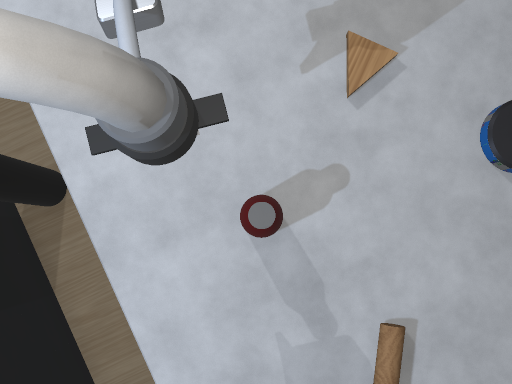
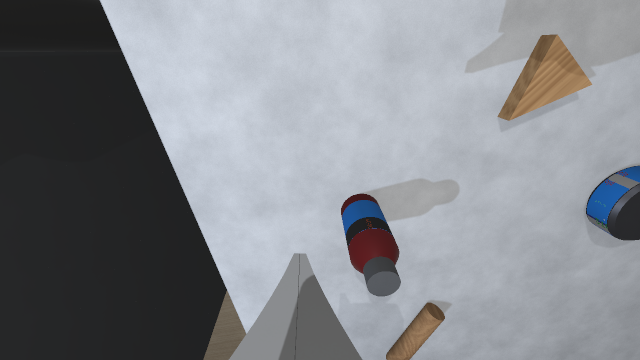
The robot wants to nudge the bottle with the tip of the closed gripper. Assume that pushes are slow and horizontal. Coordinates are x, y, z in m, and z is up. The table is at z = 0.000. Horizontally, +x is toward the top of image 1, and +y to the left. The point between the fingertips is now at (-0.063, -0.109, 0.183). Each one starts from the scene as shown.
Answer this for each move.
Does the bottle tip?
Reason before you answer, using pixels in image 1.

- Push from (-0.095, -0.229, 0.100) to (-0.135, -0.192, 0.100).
Center of mass: (261, 216)
Path: (294, 179) to (259, 217)
The push is 0.100 m up, and the edge of the base is 0.023 m past the center of mass.
Tipping takes table friction over about 0.2, and most tables have more.
Answer: Yes

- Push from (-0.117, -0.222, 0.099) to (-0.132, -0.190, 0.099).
Center of mass: (261, 216)
Path: (288, 200) to (257, 214)
The push is 0.099 m up, and the edge of the base is 0.023 m past the center of mass.
Tipping takes table friction over about 0.2, and most tables have more.
Answer: Yes
